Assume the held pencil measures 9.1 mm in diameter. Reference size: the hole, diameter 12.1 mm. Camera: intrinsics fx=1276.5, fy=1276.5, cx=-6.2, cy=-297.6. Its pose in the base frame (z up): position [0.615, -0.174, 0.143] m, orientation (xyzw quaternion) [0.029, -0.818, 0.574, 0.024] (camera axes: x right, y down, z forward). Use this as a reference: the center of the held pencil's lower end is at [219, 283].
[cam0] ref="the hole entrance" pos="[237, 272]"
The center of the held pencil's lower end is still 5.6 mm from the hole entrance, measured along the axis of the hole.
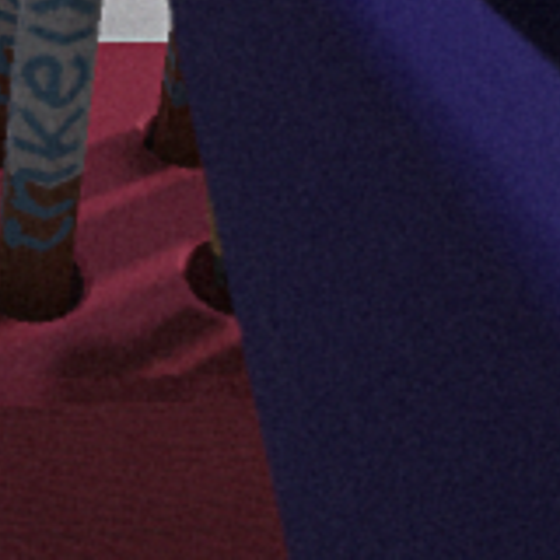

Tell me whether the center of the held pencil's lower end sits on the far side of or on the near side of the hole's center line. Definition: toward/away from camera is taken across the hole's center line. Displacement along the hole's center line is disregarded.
Near side

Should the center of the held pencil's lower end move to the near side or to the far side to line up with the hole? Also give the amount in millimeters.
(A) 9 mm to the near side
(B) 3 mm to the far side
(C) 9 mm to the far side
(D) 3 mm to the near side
C

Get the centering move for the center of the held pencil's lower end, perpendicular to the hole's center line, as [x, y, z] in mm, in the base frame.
[-3.9, -7.8, 0.0]

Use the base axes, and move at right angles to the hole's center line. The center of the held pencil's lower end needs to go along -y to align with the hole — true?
Yes

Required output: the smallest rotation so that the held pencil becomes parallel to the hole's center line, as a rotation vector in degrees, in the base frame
[0, -2, 0]

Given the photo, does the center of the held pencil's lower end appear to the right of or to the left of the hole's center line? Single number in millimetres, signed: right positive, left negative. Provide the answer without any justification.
-2

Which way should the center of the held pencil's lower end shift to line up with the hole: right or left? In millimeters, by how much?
2 mm right

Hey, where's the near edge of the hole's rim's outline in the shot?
[231, 311]

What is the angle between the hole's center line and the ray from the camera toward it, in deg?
48

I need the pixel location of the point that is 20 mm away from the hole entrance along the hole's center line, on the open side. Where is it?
[262, 127]

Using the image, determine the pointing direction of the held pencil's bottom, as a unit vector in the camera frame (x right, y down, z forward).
[-0.04, 0.94, 0.34]

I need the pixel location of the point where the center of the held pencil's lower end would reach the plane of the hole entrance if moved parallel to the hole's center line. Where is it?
[212, 323]

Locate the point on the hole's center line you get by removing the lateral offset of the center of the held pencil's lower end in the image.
[244, 233]
